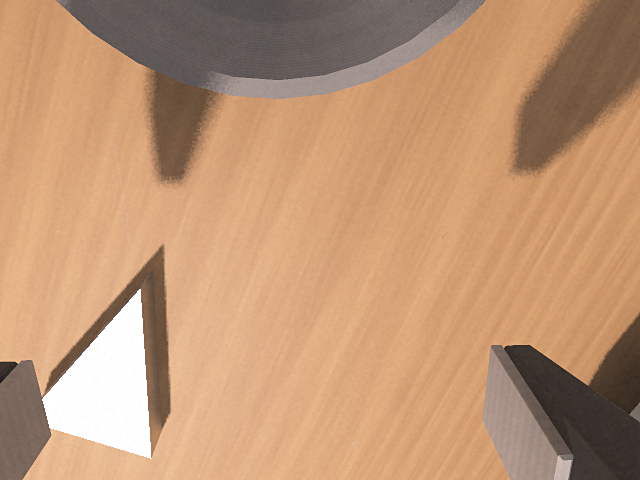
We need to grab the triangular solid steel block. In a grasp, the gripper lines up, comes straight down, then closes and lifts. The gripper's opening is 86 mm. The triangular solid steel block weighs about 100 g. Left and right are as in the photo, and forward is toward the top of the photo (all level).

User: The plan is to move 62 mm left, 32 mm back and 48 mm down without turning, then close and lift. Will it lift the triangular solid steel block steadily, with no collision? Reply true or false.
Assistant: true

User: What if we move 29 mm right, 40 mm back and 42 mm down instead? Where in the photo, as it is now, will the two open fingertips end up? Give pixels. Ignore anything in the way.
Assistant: (235, 417) and (522, 407)

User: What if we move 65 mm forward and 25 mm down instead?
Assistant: (42, 37) and (481, 26)
